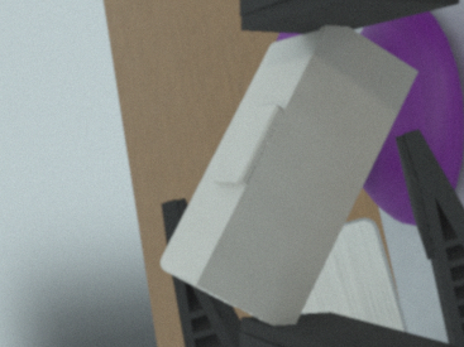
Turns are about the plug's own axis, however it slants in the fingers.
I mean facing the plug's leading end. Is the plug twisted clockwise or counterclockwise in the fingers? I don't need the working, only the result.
Counterclockwise

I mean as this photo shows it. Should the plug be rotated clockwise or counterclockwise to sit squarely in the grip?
Counterclockwise

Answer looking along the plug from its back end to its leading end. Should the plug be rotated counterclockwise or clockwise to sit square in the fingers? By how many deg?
28° counterclockwise
